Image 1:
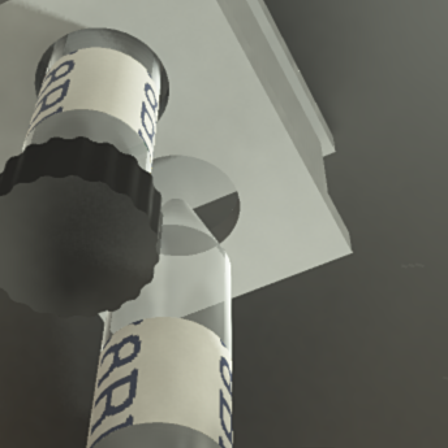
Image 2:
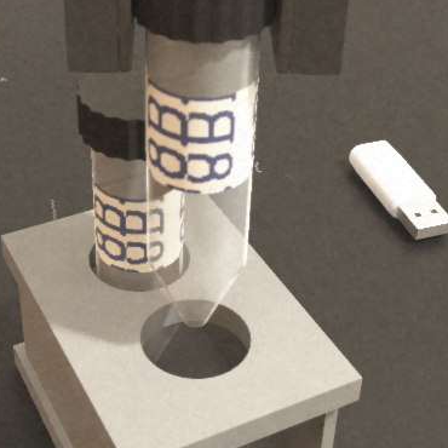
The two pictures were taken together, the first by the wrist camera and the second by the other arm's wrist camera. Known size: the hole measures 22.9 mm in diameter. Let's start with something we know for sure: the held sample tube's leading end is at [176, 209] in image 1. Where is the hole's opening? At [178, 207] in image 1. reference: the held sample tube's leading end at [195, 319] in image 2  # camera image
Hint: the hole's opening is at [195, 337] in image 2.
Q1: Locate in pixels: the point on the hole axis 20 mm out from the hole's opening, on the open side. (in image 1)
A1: [173, 277]

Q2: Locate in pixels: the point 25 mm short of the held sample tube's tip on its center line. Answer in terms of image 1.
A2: [170, 301]

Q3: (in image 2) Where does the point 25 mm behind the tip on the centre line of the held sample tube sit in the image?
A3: [197, 224]

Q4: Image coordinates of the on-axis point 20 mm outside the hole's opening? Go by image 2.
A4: [197, 263]

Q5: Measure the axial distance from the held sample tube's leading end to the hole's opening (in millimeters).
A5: 3

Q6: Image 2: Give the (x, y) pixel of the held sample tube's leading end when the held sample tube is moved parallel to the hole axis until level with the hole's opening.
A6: [194, 330]

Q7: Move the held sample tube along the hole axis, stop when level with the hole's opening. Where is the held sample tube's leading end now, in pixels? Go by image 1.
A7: [177, 198]

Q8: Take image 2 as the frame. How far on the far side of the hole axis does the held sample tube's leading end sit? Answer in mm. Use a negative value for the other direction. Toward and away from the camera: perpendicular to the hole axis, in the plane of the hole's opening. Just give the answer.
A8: 2

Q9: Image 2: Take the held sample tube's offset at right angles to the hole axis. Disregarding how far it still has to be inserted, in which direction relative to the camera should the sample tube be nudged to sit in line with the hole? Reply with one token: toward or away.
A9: toward
